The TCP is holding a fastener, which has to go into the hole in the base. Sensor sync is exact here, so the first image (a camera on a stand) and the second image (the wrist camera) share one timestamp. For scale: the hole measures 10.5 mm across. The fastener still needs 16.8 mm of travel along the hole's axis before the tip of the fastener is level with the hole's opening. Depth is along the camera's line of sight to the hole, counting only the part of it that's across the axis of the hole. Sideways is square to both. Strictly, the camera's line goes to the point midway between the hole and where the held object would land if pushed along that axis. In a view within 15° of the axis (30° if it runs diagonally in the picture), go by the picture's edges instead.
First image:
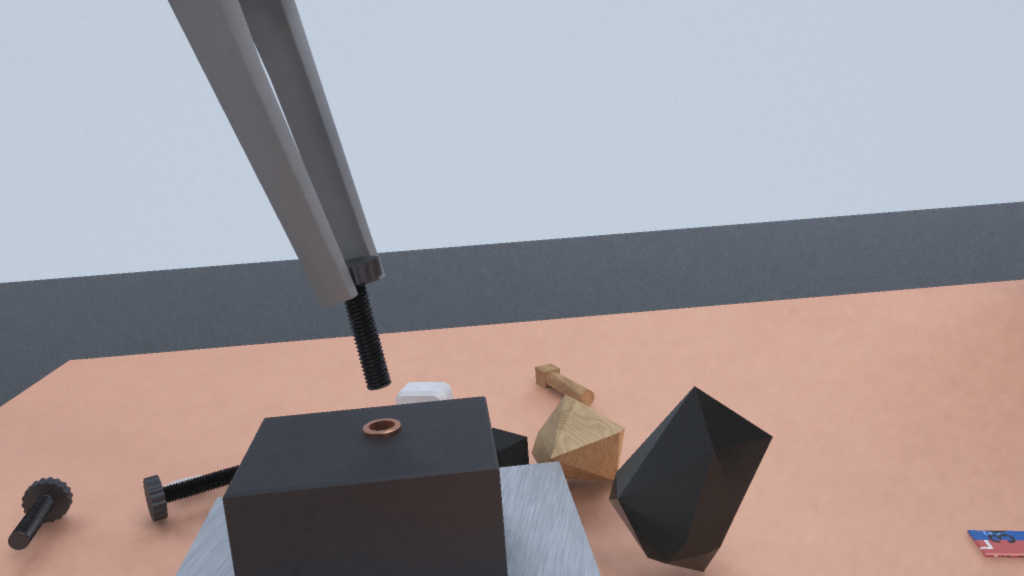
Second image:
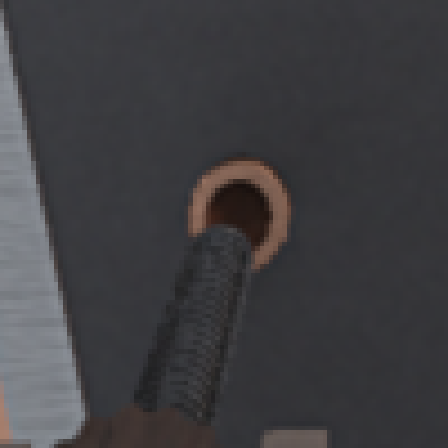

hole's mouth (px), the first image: (381, 425)
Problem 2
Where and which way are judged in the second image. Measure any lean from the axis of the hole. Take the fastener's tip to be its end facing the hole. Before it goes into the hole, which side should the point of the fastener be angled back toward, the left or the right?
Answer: It should be angled back toward the right.
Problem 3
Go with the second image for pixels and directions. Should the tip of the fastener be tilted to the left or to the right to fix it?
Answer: The tip should be tilted to the right.
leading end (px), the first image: (379, 385)
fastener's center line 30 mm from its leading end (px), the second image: (168, 434)
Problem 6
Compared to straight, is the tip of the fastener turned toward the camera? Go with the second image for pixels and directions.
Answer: Yes
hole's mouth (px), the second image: (237, 218)
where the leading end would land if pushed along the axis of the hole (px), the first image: (383, 426)
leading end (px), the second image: (219, 261)
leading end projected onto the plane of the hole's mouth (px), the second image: (241, 209)
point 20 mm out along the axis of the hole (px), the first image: (376, 377)
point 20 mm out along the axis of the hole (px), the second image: (209, 282)
